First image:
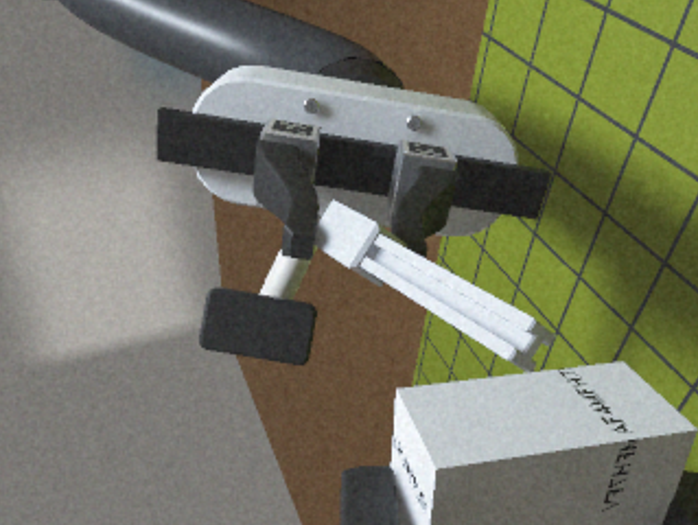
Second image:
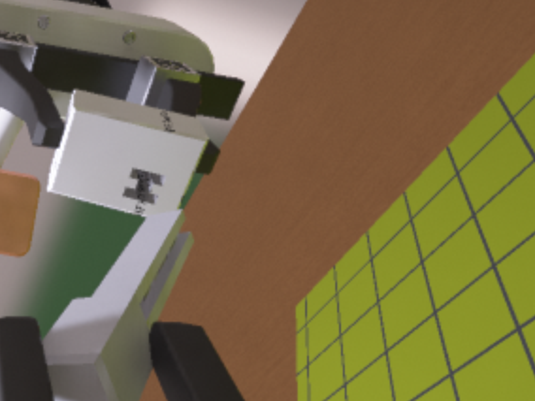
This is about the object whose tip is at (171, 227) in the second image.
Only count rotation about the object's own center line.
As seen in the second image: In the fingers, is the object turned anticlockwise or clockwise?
anticlockwise

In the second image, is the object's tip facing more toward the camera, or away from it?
away
